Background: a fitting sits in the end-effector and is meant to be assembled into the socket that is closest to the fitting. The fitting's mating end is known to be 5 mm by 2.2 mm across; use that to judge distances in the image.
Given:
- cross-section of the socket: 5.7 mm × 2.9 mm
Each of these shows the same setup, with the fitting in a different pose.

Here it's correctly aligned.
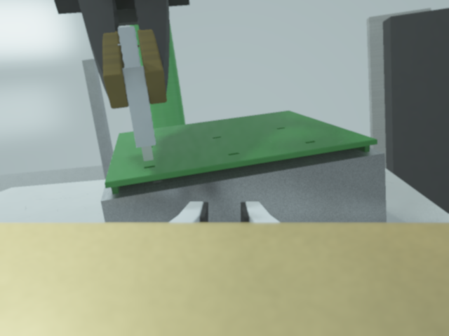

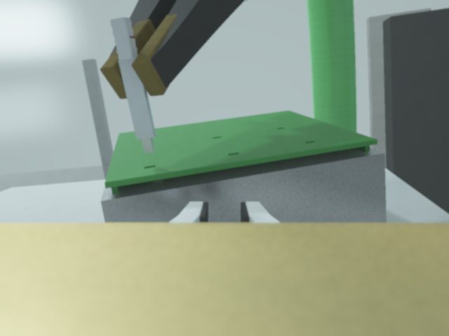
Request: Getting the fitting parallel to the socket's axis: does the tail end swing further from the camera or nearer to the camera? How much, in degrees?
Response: 0°
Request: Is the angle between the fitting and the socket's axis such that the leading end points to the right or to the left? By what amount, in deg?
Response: Right, 3°
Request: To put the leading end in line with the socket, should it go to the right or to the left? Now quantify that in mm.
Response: Left, 1.2 mm
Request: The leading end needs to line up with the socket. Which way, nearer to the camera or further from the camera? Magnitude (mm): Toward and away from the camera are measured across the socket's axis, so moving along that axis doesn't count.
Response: Nearer, 0.3 mm
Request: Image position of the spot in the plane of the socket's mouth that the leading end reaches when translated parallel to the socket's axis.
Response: (152, 166)

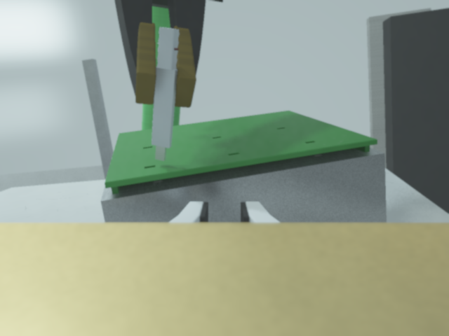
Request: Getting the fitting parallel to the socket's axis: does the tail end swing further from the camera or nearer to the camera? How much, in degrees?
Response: Further, 6°
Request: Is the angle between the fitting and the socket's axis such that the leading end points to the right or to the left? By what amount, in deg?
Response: Left, 12°
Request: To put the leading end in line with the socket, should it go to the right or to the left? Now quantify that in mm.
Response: Left, 5.9 mm
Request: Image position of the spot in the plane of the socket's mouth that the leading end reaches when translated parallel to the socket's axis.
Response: (161, 165)

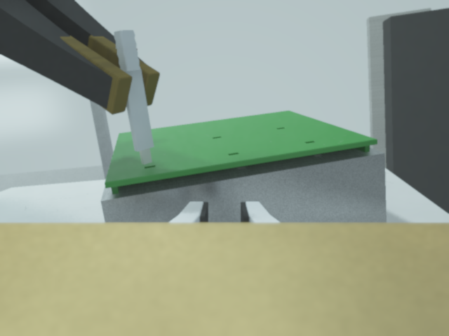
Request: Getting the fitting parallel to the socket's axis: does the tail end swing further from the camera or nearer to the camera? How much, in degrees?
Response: 0°
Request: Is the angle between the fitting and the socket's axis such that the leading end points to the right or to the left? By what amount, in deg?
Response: 0°
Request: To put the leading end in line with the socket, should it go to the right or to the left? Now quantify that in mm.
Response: Right, 1.1 mm
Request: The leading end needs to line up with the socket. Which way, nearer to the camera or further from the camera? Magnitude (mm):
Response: Further, 0.3 mm
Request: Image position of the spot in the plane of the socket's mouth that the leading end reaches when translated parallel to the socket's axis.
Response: (147, 167)

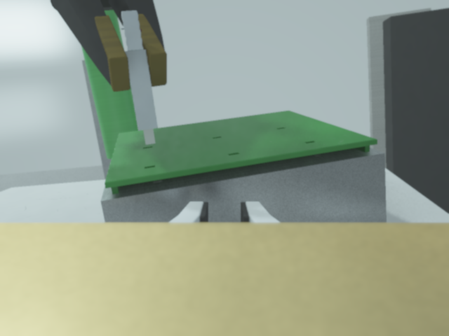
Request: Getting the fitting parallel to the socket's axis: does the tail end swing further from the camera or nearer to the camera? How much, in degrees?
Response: Nearer, 6°
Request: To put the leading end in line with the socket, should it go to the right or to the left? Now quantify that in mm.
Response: Left, 2.3 mm
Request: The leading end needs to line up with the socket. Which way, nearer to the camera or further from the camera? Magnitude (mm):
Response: Nearer, 3.0 mm
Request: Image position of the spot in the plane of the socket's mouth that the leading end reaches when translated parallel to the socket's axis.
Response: (153, 164)

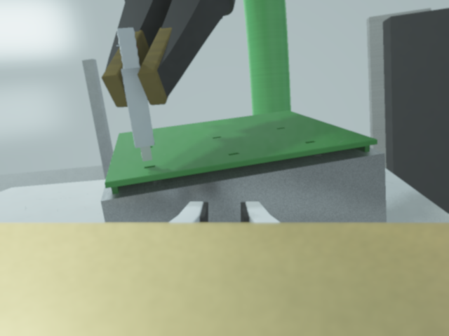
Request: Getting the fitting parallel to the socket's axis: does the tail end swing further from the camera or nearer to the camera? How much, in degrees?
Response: 0°
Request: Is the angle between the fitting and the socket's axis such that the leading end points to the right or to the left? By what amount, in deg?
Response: 0°
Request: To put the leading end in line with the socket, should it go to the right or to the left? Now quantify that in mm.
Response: Right, 0.7 mm
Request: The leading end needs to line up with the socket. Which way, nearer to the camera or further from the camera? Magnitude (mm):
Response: Nearer, 1.3 mm
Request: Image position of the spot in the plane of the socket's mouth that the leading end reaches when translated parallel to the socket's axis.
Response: (148, 166)

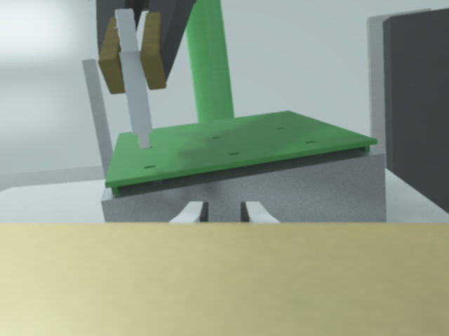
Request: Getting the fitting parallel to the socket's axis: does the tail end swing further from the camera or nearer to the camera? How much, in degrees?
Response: Further, 2°
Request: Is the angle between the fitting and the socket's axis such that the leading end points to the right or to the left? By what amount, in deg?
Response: Left, 1°
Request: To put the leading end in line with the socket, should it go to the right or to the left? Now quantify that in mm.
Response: Right, 0.8 mm
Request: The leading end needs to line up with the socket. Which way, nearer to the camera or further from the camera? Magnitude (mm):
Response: Further, 1.2 mm
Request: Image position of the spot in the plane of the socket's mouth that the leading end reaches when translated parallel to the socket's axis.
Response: (148, 167)

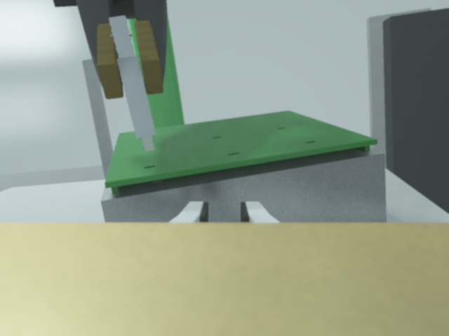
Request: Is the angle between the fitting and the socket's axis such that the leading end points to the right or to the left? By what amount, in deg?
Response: Right, 4°
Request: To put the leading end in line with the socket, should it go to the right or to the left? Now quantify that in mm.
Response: Left, 1.4 mm
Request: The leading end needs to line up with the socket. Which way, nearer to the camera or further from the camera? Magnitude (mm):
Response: Nearer, 1.3 mm
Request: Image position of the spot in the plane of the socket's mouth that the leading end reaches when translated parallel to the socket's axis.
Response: (152, 165)
